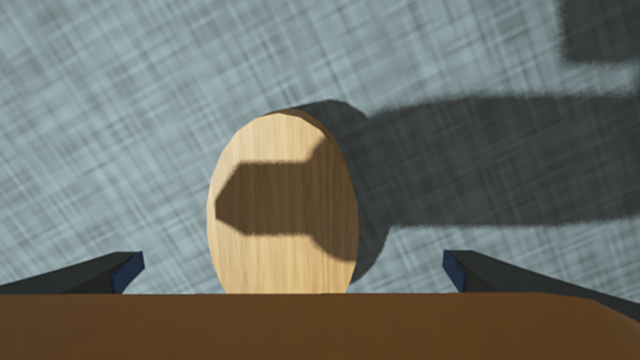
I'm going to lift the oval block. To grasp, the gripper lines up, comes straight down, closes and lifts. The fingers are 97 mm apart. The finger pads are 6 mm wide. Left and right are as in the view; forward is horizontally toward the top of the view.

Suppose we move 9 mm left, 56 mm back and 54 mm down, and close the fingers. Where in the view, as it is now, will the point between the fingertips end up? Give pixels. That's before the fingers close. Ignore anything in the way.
(285, 307)

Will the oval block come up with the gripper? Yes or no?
No

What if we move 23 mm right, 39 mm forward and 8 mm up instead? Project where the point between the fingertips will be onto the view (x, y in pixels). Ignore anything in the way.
(371, 143)

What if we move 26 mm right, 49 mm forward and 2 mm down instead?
(378, 105)

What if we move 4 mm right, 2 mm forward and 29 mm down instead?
(307, 220)

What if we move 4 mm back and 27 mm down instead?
(298, 234)

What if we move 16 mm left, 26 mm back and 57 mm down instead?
(271, 251)

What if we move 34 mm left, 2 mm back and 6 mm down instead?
(195, 256)

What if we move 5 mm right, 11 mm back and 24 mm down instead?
(309, 255)

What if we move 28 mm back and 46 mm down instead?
(302, 265)
